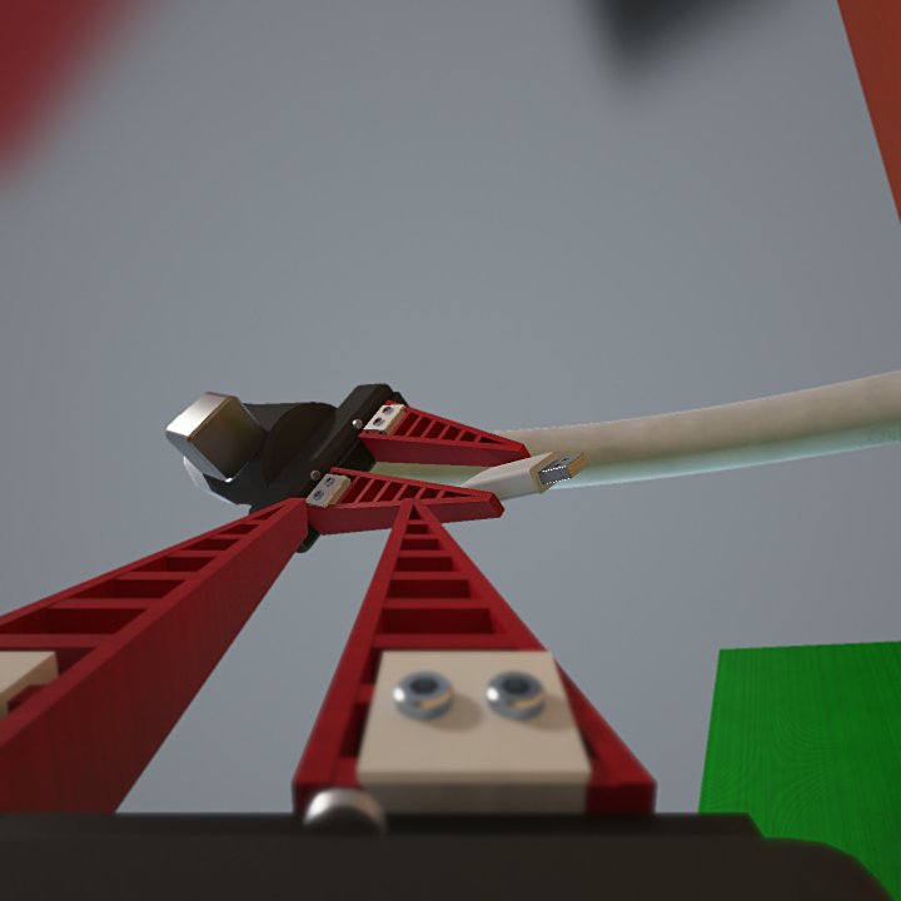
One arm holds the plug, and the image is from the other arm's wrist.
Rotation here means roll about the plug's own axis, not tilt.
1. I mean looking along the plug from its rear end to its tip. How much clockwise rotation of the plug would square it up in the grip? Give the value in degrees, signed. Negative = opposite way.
25

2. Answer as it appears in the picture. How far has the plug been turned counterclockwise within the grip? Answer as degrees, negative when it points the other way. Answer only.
-25

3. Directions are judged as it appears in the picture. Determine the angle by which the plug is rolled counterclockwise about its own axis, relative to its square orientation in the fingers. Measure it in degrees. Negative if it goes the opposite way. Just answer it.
-25
